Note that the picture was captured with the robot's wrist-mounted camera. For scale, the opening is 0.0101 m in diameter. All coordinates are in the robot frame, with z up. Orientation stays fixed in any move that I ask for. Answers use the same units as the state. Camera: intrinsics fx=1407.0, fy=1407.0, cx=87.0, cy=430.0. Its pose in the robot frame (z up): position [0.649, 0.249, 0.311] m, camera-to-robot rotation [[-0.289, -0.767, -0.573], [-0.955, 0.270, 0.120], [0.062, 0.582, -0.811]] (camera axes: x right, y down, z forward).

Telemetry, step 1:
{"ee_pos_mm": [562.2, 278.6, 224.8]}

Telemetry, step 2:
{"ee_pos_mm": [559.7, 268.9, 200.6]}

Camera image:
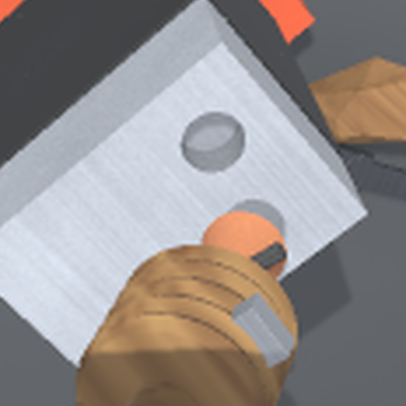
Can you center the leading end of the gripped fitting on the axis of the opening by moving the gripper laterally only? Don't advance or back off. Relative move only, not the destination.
[2.5, 2.3, 0.0]
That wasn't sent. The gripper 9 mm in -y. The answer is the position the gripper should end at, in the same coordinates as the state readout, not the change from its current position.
[559.7, 259.9, 200.6]
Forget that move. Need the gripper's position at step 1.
[562.2, 278.6, 224.8]
